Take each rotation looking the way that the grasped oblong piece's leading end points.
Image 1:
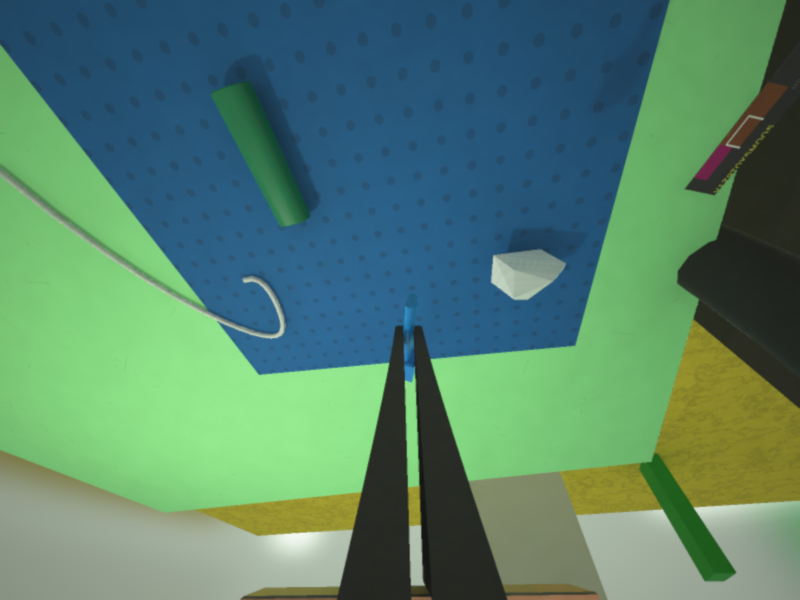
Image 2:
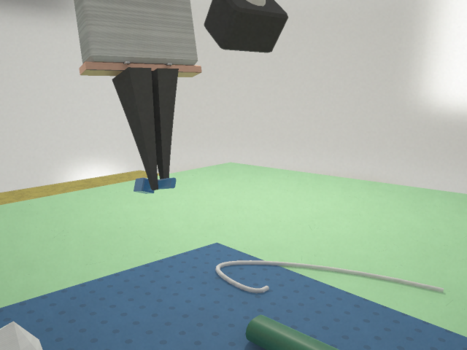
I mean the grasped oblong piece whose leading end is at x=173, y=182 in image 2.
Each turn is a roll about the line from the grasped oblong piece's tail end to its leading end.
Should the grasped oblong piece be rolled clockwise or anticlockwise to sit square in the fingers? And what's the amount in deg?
19° clockwise
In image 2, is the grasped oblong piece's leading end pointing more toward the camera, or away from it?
toward
